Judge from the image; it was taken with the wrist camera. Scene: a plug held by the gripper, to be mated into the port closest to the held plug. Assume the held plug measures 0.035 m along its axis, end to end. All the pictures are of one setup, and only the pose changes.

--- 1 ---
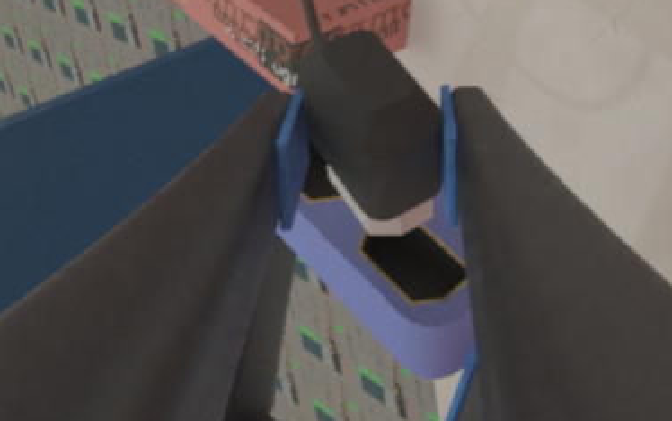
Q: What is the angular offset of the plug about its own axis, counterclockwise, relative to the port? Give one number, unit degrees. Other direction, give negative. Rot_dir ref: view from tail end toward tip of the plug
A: -9

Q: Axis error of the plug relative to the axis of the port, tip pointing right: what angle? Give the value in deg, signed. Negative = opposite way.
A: -1

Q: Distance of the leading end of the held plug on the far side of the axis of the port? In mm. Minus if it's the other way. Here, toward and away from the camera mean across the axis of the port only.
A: +8.0

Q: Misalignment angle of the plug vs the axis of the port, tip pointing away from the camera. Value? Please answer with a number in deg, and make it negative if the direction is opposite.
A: +1

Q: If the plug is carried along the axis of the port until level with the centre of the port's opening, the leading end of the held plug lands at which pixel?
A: [379, 225]

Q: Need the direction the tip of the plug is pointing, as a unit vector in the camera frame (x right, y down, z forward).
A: [0.01, 0.72, 0.69]

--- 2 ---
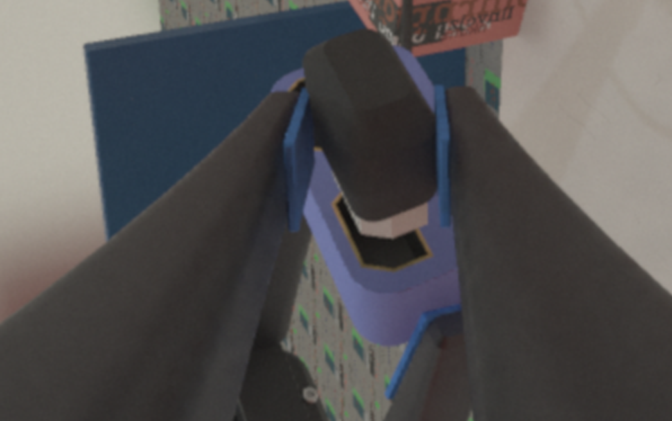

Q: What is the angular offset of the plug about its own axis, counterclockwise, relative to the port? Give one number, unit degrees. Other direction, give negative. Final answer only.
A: 0

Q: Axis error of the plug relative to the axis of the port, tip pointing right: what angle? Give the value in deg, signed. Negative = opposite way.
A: 0

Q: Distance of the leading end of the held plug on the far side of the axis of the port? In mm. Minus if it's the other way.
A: 0.0

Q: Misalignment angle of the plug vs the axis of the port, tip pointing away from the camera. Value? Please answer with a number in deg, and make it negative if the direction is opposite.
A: 0

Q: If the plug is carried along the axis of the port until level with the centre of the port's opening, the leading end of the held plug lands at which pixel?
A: [377, 222]

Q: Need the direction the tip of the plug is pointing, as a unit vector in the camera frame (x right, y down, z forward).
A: [0.02, 0.72, 0.69]

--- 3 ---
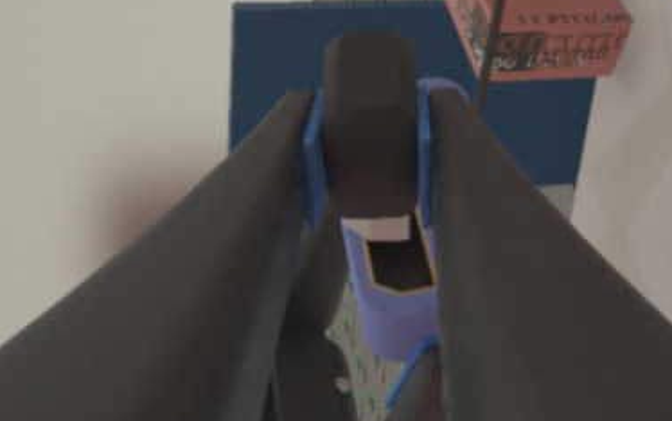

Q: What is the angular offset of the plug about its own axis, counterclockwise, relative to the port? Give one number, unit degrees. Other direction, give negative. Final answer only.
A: -11

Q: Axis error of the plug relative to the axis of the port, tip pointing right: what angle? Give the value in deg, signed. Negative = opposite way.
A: 0

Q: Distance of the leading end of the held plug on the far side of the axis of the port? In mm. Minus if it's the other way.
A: -4.9

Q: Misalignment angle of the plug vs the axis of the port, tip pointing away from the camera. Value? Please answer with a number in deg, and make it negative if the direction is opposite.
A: 0

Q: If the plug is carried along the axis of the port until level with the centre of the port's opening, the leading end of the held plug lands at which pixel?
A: [382, 267]

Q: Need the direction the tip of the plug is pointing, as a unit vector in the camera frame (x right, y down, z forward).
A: [0.01, 0.72, 0.69]

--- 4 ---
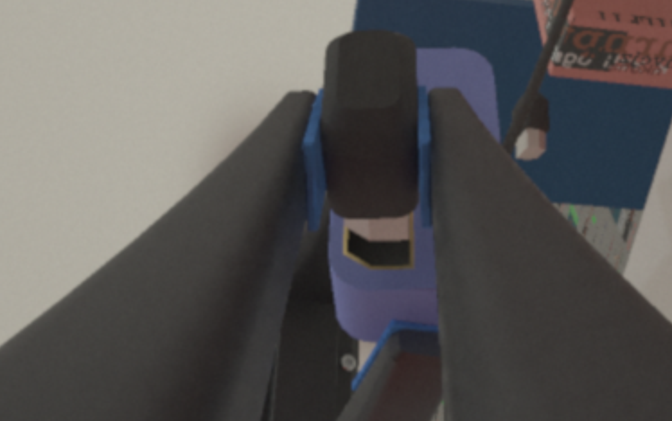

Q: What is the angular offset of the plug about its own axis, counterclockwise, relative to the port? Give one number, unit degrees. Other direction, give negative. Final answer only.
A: 0

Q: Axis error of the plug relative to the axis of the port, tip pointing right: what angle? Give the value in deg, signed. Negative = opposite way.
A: 0

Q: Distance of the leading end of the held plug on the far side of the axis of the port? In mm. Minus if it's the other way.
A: 0.0

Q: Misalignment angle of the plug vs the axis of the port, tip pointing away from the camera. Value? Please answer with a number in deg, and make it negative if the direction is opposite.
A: 0

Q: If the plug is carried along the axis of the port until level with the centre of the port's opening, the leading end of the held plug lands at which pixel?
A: [378, 217]

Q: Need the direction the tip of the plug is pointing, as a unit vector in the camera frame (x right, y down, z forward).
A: [0.01, 0.72, 0.69]

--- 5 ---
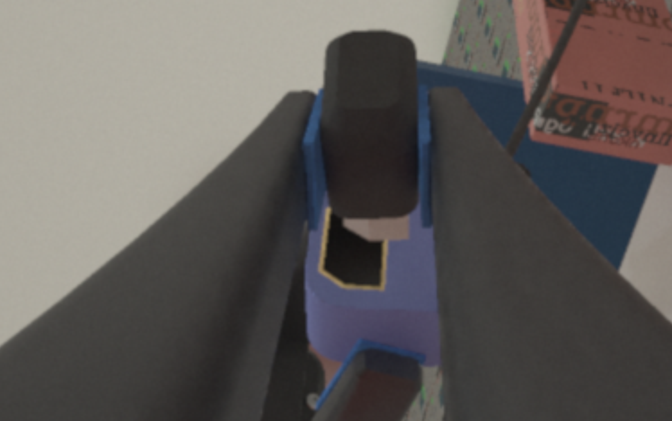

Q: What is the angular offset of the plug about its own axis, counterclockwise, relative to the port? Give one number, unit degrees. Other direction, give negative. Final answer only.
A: +3

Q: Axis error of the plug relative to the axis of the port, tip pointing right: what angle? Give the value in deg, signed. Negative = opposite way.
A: +4

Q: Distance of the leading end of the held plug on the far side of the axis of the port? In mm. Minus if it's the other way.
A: -5.3

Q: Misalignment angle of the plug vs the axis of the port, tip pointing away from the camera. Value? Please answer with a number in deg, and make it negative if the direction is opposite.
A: +4

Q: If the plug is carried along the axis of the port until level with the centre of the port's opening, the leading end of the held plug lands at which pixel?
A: [374, 262]

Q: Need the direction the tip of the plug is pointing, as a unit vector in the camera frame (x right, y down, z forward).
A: [0.01, 0.72, 0.69]

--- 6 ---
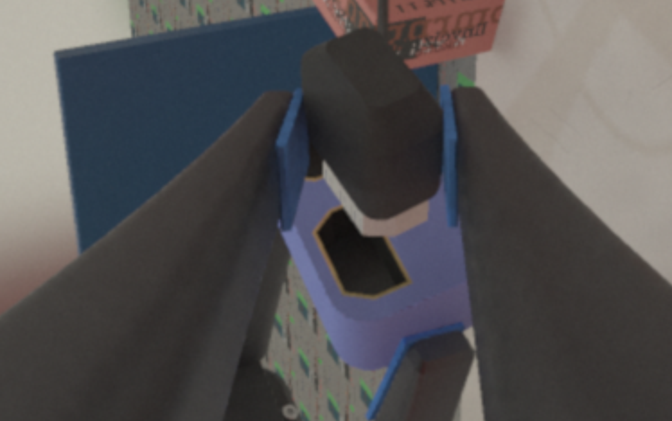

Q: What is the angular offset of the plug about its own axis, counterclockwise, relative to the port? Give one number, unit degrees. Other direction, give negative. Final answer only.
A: +6

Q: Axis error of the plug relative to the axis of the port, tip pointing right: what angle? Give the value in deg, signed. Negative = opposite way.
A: -2

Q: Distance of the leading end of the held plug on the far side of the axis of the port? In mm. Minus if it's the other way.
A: +0.4

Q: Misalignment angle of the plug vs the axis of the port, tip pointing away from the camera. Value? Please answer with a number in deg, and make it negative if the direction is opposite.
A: -1

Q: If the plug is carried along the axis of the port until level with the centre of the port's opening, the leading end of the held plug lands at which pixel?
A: [373, 247]

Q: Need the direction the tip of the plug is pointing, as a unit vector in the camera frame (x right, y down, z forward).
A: [-0.04, 0.74, 0.68]

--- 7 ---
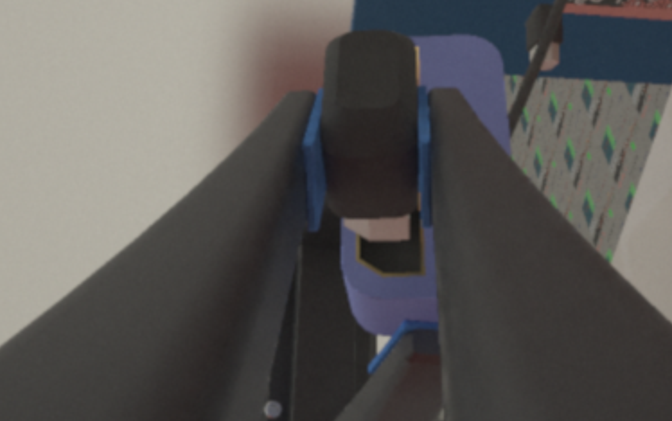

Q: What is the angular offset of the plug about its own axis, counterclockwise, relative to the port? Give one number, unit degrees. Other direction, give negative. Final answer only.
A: 0

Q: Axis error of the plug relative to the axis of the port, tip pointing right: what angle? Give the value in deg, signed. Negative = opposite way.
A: -3

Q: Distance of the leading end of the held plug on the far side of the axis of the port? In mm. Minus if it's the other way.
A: +0.7

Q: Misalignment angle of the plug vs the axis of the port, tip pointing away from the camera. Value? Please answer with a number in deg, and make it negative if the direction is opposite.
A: -8

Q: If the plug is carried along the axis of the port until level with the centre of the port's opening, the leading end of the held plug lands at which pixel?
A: [381, 219]

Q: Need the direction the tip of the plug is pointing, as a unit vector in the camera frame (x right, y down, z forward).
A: [0.01, 0.72, 0.69]
